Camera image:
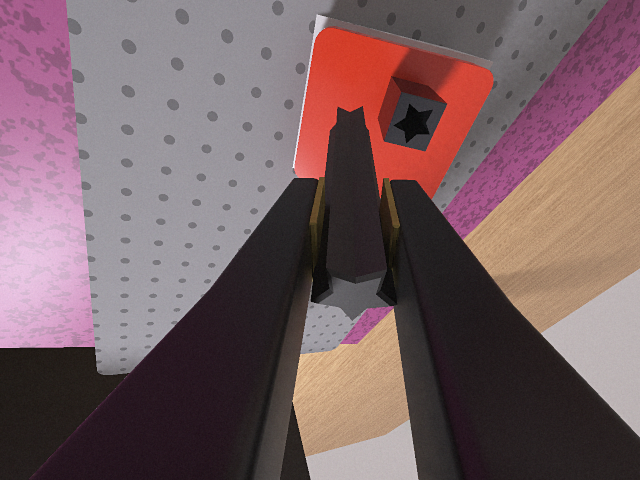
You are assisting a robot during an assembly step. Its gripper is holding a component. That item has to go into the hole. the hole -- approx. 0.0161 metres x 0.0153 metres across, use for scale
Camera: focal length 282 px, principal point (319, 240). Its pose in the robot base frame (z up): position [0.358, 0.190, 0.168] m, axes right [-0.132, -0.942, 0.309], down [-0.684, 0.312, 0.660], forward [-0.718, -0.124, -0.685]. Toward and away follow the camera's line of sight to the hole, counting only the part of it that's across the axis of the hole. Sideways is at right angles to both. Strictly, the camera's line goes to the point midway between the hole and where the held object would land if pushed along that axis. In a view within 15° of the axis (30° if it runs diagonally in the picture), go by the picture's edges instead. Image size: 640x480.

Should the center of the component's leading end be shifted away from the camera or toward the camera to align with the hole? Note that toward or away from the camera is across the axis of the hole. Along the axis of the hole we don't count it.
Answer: Away
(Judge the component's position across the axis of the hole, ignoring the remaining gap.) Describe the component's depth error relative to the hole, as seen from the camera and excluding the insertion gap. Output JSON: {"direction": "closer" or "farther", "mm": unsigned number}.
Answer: {"direction": "closer", "mm": 13}
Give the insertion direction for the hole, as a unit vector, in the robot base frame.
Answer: [-0.14, -0.37, -0.92]
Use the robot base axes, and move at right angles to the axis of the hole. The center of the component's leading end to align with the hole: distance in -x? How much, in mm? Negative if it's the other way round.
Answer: +5
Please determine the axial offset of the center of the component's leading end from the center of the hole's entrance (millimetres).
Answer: 9 mm
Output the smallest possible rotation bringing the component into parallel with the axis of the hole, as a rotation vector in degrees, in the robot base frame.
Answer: [-1, 2, -1]
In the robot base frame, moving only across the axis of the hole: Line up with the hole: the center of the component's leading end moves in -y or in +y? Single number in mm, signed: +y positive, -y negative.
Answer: -24
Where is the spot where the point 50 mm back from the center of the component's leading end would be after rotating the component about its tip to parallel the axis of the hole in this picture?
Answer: (348, 184)
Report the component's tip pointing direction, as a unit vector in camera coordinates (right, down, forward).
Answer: [0.07, -0.66, 0.75]
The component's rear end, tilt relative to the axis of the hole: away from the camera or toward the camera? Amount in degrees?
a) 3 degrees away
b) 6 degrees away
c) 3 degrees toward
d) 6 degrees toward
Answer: a
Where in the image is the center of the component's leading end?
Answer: (349, 123)
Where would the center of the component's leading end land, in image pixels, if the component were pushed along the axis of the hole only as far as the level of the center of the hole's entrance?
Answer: (349, 116)
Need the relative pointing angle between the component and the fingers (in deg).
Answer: 5 degrees
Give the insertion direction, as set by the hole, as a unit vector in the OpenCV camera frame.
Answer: [0.08, -0.63, 0.77]
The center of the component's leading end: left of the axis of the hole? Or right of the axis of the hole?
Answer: Left
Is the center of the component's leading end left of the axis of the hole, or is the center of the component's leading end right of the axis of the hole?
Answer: Left
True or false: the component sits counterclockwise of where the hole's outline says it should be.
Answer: True.
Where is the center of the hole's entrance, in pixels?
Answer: (414, 123)
